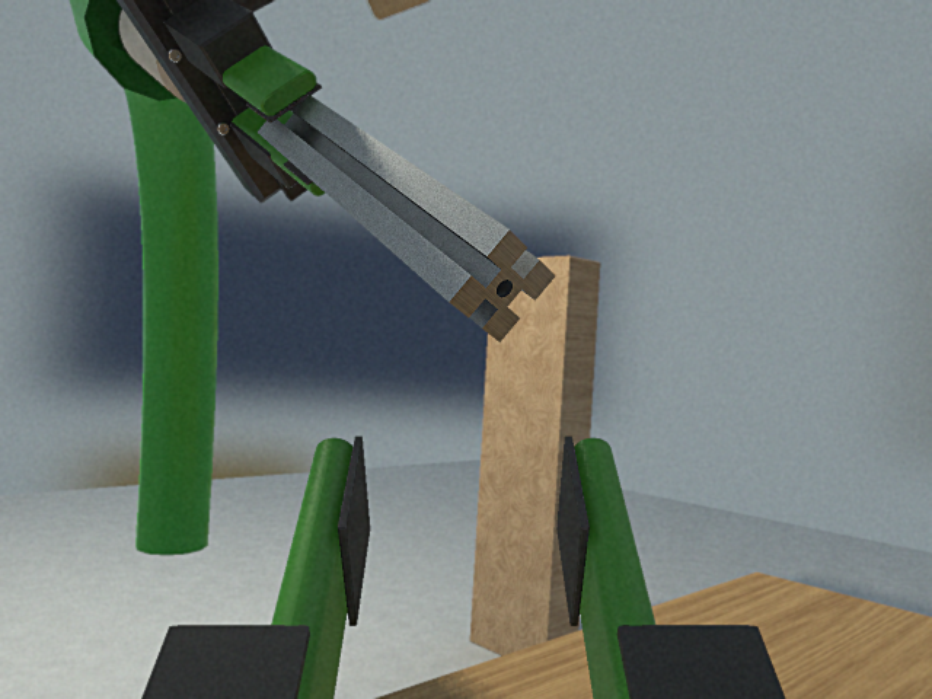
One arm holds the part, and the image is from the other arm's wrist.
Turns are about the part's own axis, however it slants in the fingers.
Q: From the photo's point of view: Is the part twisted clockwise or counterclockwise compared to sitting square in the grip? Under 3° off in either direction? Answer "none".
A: Counterclockwise
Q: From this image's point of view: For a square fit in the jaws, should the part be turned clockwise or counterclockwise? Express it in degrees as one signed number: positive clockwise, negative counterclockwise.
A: 18
